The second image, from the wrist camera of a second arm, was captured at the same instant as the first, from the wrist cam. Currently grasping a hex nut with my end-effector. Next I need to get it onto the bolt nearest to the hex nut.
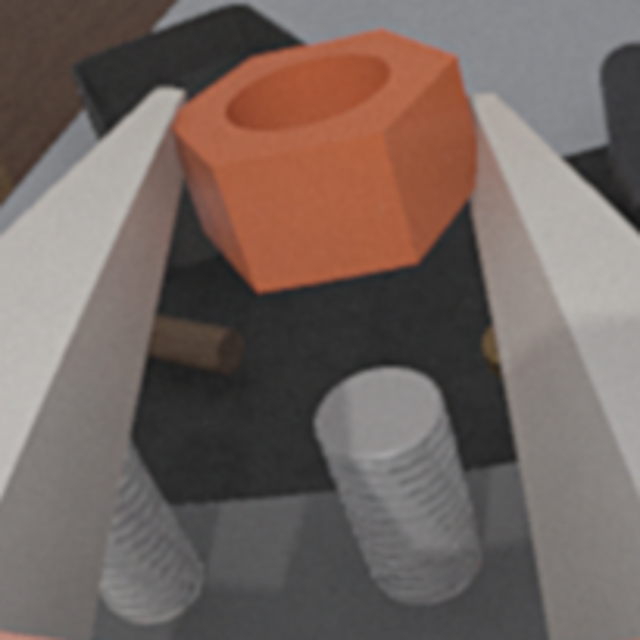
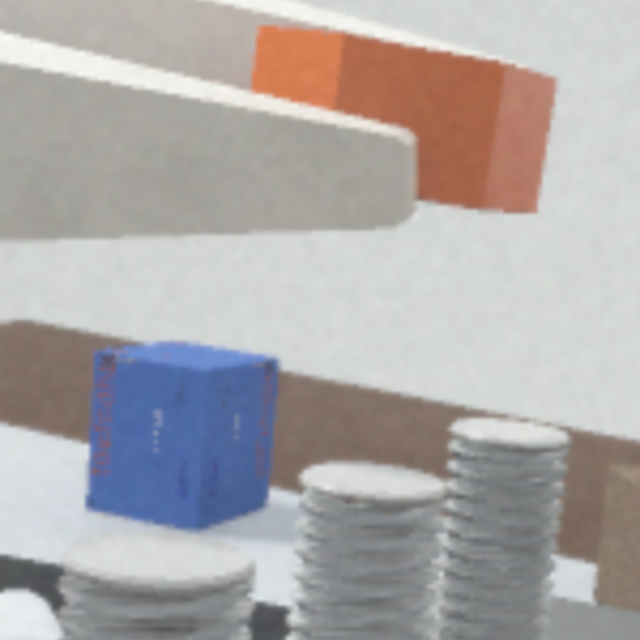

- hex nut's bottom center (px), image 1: (342, 208)
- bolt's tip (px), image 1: (377, 409)
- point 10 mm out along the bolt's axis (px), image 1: (365, 371)
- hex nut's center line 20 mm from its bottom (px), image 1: (307, 92)
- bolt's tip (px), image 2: (375, 478)
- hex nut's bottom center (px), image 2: (391, 191)
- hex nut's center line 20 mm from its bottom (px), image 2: (410, 54)
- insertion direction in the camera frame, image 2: [-0.11, 0.98, 0.19]
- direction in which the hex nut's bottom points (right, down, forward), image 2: [-0.16, 0.97, 0.18]
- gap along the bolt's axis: 44.4 mm
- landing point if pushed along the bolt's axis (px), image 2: (363, 482)
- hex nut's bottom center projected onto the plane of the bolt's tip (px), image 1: (400, 406)
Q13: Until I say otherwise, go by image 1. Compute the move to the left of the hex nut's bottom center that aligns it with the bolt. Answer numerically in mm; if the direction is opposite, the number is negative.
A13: 4.1
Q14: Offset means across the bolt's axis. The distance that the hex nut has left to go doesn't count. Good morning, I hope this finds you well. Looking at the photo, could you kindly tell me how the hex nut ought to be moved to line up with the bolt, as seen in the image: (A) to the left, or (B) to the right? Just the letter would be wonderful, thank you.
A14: A
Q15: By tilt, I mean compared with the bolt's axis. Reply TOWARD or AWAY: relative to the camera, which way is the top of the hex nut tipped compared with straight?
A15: AWAY
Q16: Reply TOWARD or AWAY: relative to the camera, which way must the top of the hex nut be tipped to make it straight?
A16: TOWARD
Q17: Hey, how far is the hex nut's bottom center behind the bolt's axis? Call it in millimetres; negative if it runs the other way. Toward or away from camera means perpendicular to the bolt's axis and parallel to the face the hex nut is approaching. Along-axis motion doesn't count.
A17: -0.8
